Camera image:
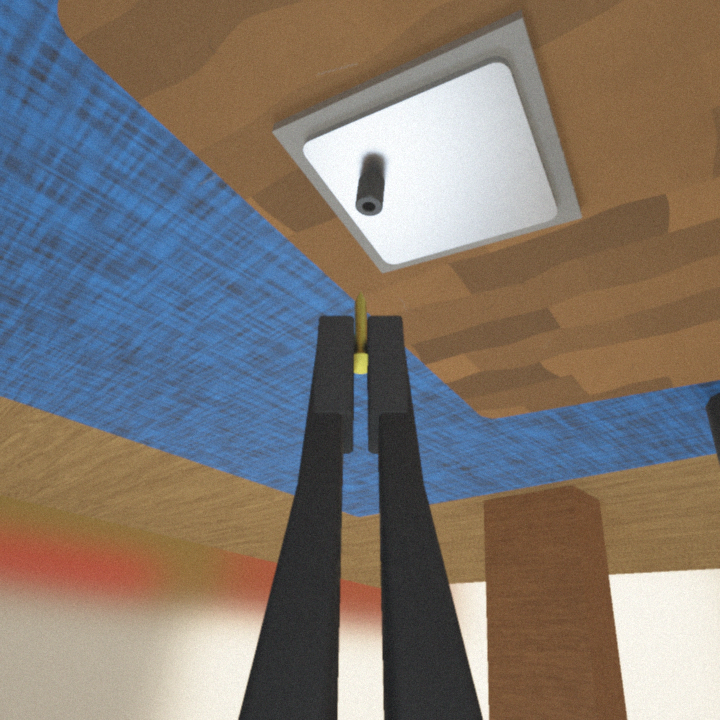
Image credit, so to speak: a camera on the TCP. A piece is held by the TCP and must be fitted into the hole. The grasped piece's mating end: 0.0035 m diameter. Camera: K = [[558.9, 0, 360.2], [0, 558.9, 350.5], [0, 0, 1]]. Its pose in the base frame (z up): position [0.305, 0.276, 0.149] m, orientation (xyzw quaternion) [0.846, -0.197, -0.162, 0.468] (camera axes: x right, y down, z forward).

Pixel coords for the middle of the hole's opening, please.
(368, 207)
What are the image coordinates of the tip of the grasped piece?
(360, 291)
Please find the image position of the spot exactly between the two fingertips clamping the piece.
(360, 336)
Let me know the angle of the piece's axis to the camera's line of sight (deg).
39
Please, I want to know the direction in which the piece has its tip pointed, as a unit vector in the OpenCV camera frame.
[0.00, -0.71, 0.71]
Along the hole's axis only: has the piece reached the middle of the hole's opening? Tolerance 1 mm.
No
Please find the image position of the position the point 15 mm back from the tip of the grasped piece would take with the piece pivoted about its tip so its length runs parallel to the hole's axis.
(355, 333)
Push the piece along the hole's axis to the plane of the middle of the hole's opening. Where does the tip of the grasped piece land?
(369, 216)
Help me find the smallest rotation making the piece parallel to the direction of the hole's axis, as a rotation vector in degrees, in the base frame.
[10, -11, 0]
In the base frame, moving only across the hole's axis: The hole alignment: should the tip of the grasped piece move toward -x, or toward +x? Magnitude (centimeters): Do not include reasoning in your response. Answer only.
0.2 cm +x
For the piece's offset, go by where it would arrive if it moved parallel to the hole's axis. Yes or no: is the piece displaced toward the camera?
No
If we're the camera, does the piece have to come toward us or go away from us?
toward us
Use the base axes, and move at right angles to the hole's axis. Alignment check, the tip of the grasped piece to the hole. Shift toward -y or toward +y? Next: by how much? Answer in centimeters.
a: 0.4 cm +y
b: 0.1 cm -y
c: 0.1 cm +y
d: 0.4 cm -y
a
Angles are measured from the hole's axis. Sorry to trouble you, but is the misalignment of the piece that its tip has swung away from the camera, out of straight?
Yes
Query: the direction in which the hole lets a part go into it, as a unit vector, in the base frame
[0.00, 0.00, -1.00]
